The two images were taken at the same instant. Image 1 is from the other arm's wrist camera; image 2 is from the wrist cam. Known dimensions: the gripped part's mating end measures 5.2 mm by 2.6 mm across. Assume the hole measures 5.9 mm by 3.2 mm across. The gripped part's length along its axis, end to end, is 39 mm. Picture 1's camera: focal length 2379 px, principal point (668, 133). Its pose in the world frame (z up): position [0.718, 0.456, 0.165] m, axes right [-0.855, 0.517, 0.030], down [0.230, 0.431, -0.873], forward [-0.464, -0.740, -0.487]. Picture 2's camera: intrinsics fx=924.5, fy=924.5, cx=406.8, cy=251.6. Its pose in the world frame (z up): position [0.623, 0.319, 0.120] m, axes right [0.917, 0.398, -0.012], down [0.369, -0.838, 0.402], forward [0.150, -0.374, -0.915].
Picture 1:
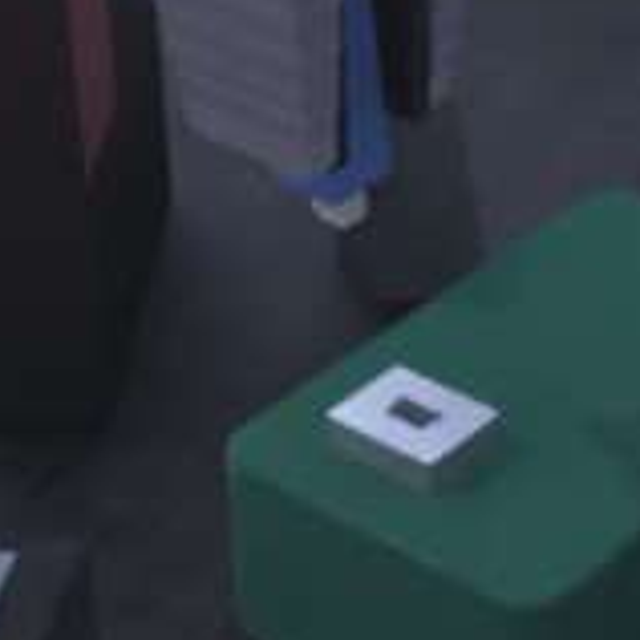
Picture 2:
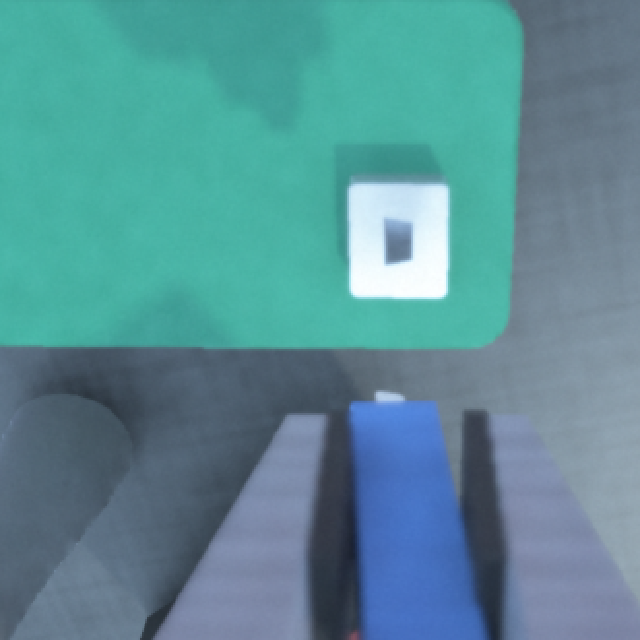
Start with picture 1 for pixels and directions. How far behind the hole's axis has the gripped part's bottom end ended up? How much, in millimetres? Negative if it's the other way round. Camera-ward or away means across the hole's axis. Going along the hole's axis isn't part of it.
+7
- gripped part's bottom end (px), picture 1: (339, 218)
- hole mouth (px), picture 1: (413, 413)
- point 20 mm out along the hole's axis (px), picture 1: (408, 241)
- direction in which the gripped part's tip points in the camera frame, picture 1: [0.03, 0.83, 0.55]
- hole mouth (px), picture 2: (398, 241)
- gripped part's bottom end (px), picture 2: (388, 408)
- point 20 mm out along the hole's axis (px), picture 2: (393, 328)
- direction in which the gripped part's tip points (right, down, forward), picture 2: [-0.09, -0.41, 0.91]
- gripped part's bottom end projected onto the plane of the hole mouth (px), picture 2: (393, 317)
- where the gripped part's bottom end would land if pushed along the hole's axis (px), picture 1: (346, 377)
